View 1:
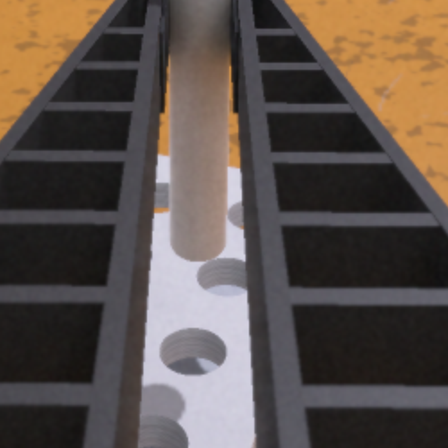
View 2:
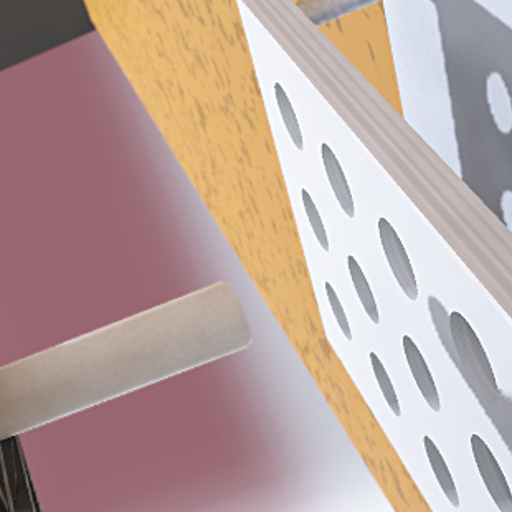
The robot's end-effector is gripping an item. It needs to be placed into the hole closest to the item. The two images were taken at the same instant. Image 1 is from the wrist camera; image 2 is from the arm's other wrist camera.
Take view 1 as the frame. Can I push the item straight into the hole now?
Yes. It's lined up and straight, so push it straight in.
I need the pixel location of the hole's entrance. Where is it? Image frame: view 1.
(193, 351)
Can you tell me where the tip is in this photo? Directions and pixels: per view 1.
(198, 246)
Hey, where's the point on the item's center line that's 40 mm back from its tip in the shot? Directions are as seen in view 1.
(199, 32)
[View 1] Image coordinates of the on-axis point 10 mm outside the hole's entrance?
(193, 304)
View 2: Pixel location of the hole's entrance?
(397, 259)
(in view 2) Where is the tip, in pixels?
(240, 311)
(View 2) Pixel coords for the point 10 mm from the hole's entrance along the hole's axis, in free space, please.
(325, 286)
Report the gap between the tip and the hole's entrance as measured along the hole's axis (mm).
21.6 mm
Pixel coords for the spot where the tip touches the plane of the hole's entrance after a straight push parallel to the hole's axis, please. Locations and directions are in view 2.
(394, 252)
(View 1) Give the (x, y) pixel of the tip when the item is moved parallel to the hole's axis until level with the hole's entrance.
(197, 348)
